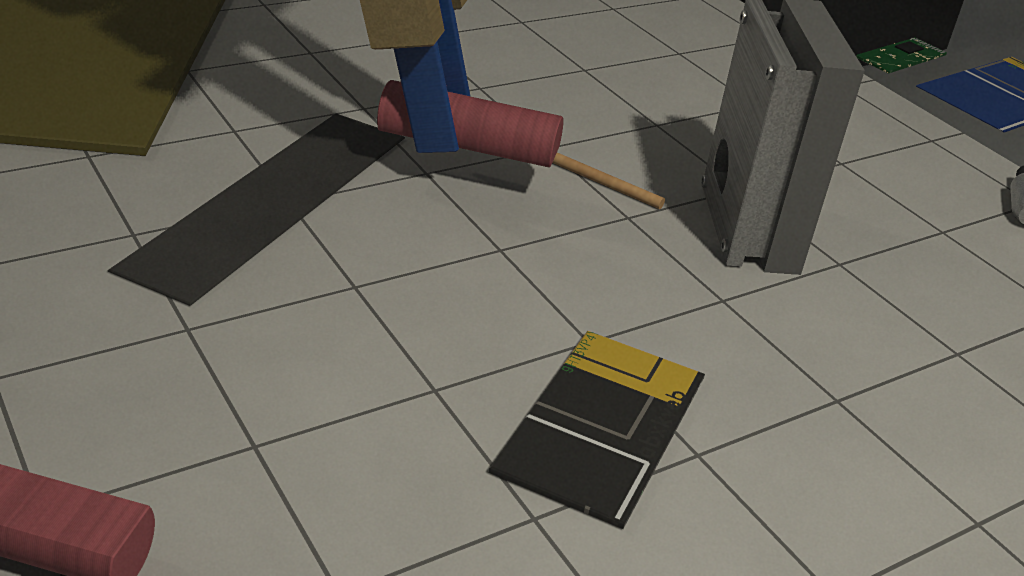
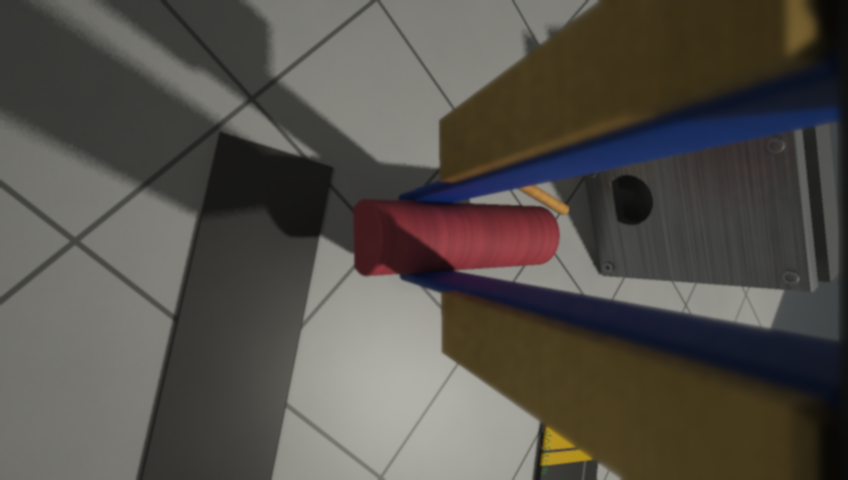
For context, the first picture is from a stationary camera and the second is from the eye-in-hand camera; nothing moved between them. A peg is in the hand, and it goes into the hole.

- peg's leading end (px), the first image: x=557, y=143
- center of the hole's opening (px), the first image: x=720, y=168
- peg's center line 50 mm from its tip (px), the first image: x=435, y=117
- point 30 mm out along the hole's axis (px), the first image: x=646, y=162
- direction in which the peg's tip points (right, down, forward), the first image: [0.97, 0.23, -0.12]
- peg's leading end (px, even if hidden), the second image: x=536, y=235
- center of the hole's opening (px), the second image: x=627, y=200
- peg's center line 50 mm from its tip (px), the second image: x=424, y=236
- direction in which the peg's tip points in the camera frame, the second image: [0.83, -0.01, 0.56]
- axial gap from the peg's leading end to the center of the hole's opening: 66 mm
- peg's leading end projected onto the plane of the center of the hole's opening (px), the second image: x=635, y=195
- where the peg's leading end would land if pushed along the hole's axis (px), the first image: x=721, y=156

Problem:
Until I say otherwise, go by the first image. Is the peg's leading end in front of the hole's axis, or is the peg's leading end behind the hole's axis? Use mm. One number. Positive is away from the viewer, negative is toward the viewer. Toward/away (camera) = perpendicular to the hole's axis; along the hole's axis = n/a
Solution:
0

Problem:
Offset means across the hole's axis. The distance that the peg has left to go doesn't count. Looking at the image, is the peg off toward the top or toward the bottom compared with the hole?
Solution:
It's off toward the top of the image.

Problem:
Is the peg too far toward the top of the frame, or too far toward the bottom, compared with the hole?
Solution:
Too far toward the top

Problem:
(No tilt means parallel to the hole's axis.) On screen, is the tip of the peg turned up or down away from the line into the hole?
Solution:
down

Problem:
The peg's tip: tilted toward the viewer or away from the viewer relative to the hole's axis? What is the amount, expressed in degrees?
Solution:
toward, 13°

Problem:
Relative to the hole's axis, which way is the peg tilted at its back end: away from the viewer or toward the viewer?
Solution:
away

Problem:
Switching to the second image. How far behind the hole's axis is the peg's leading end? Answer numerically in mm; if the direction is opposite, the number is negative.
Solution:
-5

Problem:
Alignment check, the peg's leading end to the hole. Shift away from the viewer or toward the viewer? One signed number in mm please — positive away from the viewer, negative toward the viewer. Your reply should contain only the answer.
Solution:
+5
